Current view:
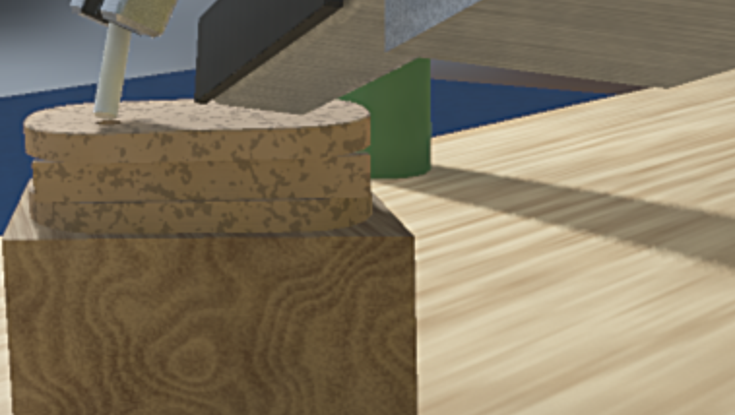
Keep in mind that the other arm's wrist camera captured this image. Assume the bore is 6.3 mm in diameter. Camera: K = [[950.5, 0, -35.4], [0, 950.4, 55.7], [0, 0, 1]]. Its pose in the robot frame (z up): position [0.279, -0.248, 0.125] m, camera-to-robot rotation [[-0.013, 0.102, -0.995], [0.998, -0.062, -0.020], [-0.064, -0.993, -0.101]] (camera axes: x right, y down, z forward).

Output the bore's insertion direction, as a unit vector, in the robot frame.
[0.00, 0.00, -1.00]

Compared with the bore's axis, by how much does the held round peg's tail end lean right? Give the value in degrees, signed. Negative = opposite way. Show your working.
Tip at (104, 116)
20 mm back along its center line: (119, 33)
If it were straight, that would be at (100, 27)
The difference has a component of 18.9 px right
At about 4.49 px/mm, that's 18.9 / 4.49 = 4.2 mm
Its tail end leans asin(4.2 / 20) = 12° that way, so its tip points left
=> 12

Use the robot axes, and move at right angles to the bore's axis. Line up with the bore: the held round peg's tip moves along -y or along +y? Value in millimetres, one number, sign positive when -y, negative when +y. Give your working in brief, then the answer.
Move right ≈ 0.8 mm, along [0.13, 0.99, 0.00]
Move to the far side ≈ 8.1 mm, along [-0.99, 0.13, 0.00]
y: 0.8 × 0.99 + 8.1 × 0.13 = 1.8 mm
=> -1.8

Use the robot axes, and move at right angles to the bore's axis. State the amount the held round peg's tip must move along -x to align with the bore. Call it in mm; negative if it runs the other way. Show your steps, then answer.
Move right ≈ 0.8 mm, along [0.13, 0.99, 0.00]
Move to the far side ≈ 8.1 mm, along [-0.99, 0.13, 0.00]
x: 0.8 × 0.13 + 8.1 × -0.99 = -7.9 mm
=> 7.9

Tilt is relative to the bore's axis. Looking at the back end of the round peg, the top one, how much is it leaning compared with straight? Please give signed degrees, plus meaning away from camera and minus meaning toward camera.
+24°

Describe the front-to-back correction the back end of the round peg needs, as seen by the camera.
Leaning toward the camera

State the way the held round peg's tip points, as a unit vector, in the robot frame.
[0.37, -0.26, -0.89]

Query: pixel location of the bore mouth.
(108, 122)

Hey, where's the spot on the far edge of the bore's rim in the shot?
(108, 120)

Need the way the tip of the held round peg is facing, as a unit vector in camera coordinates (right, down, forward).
[-0.21, 0.94, -0.28]

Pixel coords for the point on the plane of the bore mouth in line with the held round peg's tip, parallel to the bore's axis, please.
(105, 129)
